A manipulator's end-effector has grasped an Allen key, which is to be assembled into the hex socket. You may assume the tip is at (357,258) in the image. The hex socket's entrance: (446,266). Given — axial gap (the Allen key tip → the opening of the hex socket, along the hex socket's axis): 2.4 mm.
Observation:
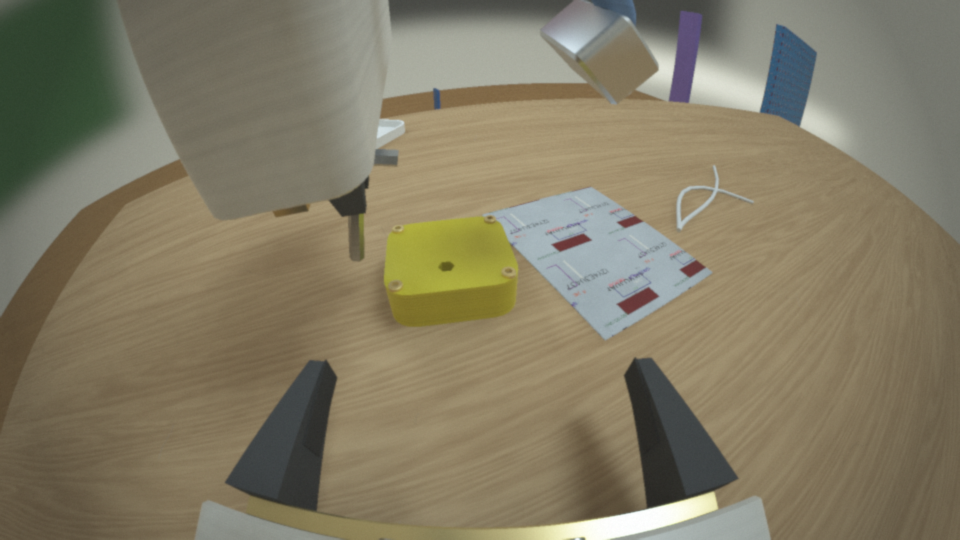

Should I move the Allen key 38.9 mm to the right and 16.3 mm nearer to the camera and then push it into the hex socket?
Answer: No. Swing the Allen key's tail end 12 deg to the left and 4 deg nearer to the camera, pivoting on its tip. Then make that move, and push it straight in.
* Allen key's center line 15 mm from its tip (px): (356,229)
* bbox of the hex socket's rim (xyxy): [438, 261, 454, 271]
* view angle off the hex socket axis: 51 deg
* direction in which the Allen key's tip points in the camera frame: [-0.16, 0.82, 0.55]
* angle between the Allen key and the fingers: 20 deg
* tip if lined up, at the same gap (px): (445,262)
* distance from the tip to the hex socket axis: 42.2 mm
